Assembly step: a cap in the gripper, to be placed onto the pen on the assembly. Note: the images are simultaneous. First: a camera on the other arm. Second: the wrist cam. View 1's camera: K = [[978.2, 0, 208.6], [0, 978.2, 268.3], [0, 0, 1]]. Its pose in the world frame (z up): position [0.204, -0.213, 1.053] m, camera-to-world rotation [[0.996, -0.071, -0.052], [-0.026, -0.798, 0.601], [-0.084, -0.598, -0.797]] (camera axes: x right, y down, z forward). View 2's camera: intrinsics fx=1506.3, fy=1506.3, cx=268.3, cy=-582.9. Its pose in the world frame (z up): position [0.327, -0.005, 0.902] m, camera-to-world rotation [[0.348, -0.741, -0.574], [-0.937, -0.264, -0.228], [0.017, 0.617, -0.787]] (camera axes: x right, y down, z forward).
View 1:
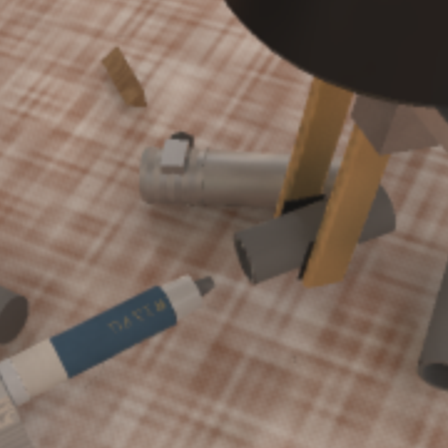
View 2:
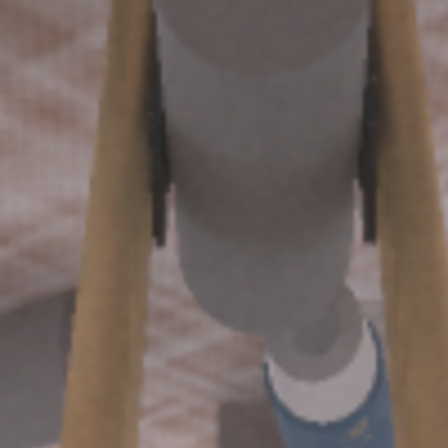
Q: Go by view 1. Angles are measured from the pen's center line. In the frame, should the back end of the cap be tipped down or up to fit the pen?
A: up

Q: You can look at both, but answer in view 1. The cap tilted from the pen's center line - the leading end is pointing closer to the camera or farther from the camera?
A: farther

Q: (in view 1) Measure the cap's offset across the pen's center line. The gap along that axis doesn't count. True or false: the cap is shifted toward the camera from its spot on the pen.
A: False

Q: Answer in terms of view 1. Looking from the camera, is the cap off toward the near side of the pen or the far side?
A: Far side
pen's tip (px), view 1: (212, 281)
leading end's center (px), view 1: (243, 259)
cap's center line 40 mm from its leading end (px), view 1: (376, 208)
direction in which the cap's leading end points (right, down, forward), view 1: [-0.92, 0.35, -0.16]
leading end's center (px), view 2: (264, 241)
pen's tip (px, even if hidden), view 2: (306, 301)
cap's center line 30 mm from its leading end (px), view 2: (263, 60)
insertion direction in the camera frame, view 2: [0.13, 0.78, 0.61]
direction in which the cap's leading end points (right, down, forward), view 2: [0.00, 0.78, 0.62]
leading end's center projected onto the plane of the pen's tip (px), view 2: (280, 295)
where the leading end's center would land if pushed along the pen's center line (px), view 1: (208, 277)

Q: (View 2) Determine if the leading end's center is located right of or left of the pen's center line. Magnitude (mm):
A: left, 2 mm

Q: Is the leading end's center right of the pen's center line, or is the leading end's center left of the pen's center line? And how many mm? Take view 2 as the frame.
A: left, 2 mm

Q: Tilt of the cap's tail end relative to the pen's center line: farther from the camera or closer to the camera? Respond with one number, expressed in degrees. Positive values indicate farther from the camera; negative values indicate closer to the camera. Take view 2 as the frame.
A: -2.2

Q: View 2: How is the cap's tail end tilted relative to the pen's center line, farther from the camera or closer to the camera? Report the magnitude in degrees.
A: closer, 2.2 degrees
